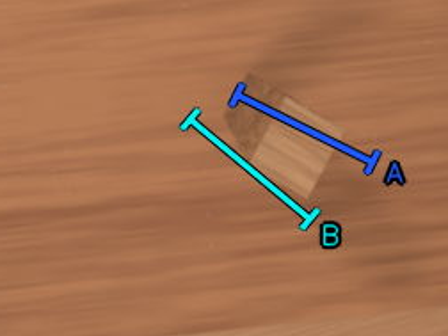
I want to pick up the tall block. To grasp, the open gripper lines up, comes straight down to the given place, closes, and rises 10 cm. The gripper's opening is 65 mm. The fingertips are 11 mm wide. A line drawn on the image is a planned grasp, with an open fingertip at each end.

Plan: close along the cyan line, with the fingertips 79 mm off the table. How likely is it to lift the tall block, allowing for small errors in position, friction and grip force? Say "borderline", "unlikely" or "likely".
unlikely
